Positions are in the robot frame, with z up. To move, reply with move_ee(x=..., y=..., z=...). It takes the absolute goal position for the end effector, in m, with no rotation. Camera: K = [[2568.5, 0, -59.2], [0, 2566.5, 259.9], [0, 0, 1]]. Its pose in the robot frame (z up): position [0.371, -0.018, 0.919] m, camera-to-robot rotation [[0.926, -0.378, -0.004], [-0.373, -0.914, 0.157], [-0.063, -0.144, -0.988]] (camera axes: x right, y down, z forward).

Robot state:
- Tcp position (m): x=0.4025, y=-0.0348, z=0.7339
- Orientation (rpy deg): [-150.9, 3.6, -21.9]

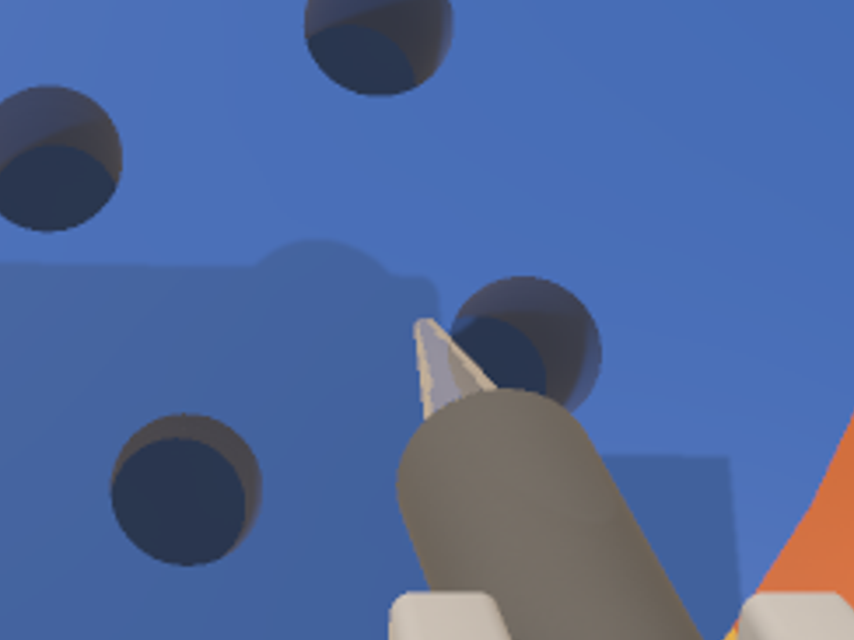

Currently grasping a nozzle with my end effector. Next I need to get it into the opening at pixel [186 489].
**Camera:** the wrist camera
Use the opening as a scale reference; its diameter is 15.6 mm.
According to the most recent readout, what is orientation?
[-150.9, 3.6, -21.9]
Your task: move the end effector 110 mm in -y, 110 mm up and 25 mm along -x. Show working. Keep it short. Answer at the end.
Now at x=0.4025, y=-0.0348, z=0.7339
Move by x=-0.0250, y=-0.1100, z=0.1100
x: 0.4025 - 0.0250 = 0.3775
y: -0.0348 - 0.1100 = -0.1448
z: 0.7339 + 0.1100 = 0.8439
Final answer: move_ee(x=0.3775, y=-0.1448, z=0.8439)
